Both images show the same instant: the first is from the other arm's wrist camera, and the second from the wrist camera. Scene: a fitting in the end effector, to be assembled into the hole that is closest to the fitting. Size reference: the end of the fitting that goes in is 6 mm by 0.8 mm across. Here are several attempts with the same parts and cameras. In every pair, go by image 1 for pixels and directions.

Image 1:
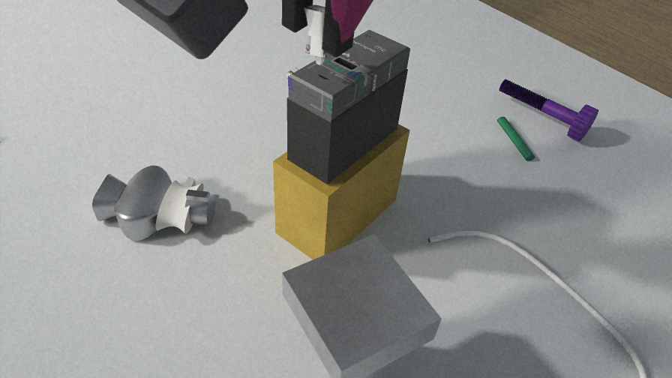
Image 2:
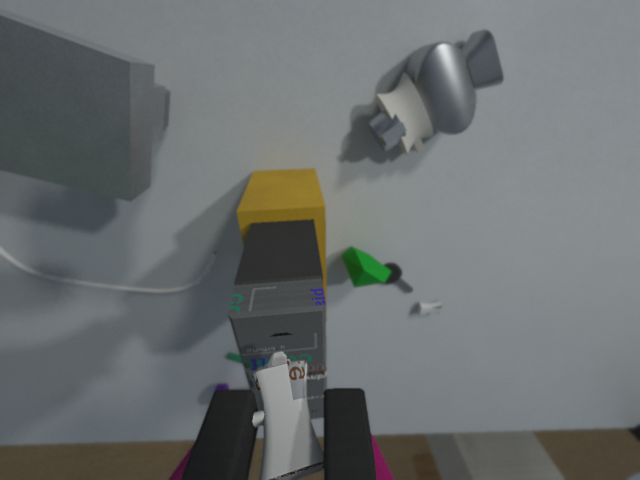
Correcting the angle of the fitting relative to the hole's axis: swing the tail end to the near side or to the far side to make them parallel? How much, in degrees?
11 degrees to the near side
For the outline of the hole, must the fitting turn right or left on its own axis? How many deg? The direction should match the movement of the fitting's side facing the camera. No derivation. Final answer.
0 degrees
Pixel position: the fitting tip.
[318, 64]
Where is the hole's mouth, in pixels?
[323, 77]
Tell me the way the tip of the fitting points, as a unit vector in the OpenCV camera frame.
[-0.02, 0.83, 0.55]

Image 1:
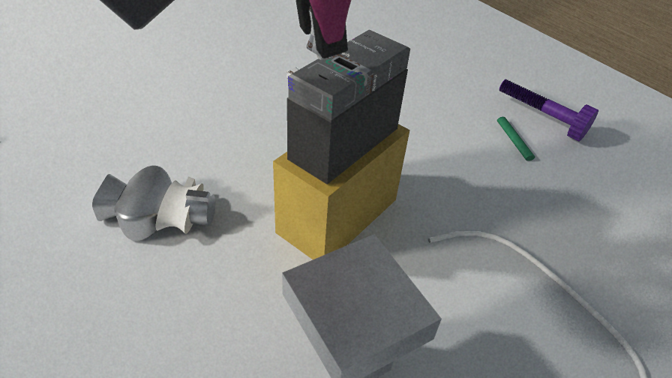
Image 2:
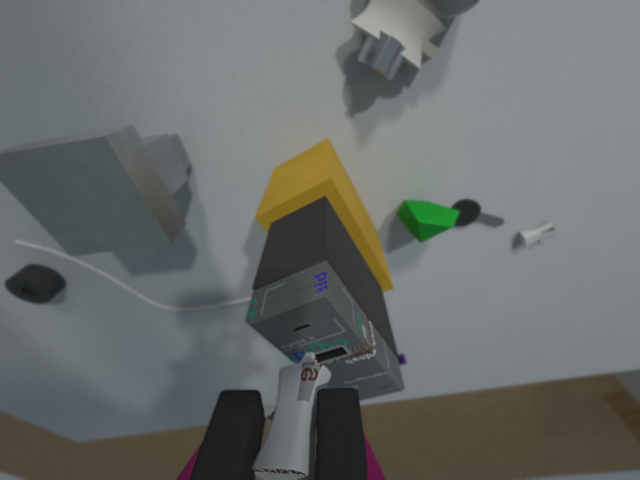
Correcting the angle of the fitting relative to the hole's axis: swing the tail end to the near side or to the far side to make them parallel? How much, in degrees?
9 degrees to the far side
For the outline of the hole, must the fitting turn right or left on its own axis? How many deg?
2 degrees left
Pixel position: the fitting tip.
[319, 58]
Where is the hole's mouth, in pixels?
[323, 77]
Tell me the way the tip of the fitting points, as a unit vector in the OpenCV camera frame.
[-0.11, 0.59, 0.80]
